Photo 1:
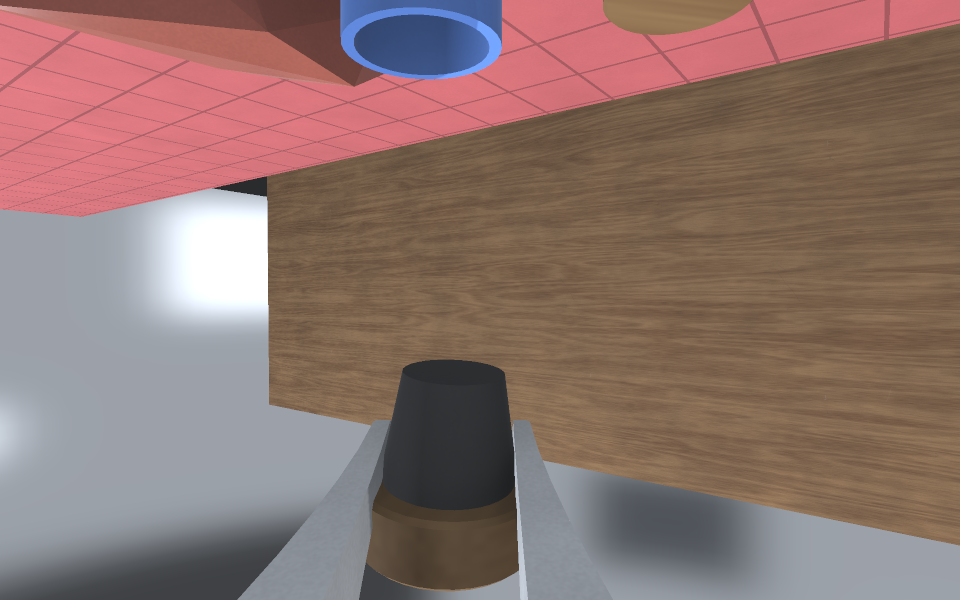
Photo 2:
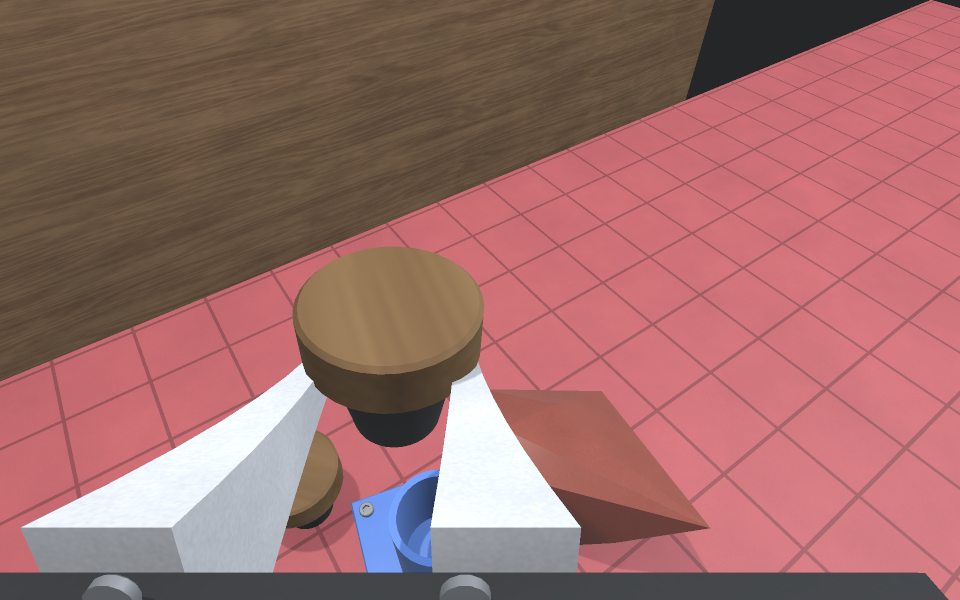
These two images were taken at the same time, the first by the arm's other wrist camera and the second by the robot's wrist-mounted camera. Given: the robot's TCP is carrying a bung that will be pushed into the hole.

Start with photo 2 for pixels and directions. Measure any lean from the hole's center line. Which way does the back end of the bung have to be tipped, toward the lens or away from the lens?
Toward the lens
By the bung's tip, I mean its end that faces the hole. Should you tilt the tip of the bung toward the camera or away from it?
away
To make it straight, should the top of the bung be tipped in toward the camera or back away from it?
It should be tipped 5 degrees in toward the camera.
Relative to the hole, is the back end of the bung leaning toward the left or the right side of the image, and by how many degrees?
Toward the right side, 4 degrees
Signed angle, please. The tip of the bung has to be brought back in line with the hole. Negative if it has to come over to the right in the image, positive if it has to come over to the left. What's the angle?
-4°
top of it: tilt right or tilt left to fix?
left
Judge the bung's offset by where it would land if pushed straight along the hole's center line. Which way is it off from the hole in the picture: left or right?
Left
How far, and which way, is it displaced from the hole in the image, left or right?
6.1 mm left
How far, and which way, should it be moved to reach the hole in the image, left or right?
6.1 mm right
